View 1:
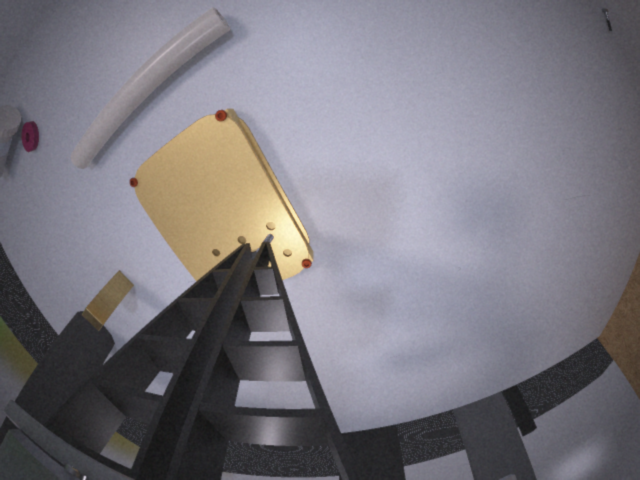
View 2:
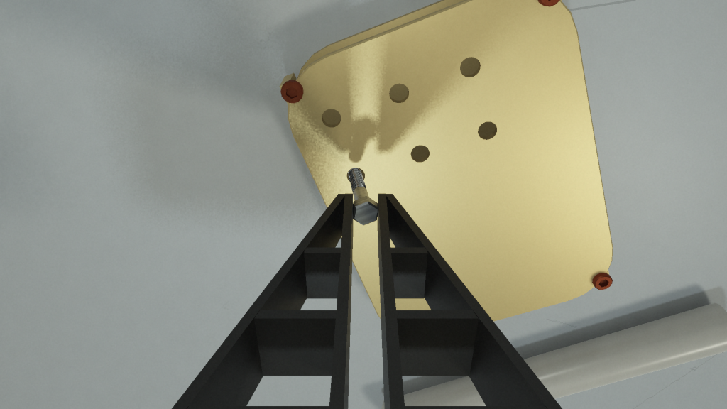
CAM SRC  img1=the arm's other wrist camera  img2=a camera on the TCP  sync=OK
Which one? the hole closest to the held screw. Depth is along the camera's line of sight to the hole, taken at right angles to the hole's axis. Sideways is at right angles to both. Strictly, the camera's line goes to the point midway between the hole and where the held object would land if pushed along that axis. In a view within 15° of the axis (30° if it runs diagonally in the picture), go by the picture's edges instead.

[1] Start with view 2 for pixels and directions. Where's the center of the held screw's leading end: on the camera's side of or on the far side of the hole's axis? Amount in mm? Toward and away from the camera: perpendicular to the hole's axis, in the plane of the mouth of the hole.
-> Camera's side, 3.5 mm

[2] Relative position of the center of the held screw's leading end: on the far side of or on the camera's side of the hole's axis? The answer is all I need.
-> Camera's side

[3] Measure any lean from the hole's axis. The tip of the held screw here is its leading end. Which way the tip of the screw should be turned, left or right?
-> It should be turned to the right.

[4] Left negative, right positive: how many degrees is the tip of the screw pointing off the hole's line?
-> -8°
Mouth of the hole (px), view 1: [270, 226]
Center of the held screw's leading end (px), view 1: [270, 236]
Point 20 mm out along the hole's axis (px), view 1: [264, 243]
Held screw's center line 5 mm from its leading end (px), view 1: [267, 240]
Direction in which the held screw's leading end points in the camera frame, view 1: [0.14, -0.45, 0.88]
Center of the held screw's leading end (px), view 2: [354, 173]
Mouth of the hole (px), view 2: [355, 175]
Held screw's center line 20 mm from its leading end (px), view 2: [364, 209]
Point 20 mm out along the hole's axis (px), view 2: [354, 208]
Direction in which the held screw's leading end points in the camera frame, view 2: [-0.14, -0.51, 0.85]
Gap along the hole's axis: 6.0 mm
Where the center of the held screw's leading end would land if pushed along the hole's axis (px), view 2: [355, 165]
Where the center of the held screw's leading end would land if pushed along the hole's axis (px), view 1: [272, 231]

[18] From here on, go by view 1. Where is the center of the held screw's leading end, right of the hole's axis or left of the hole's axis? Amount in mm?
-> Right, 1.8 mm

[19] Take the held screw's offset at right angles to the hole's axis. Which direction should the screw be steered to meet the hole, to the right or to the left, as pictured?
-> It should be steered to the left.
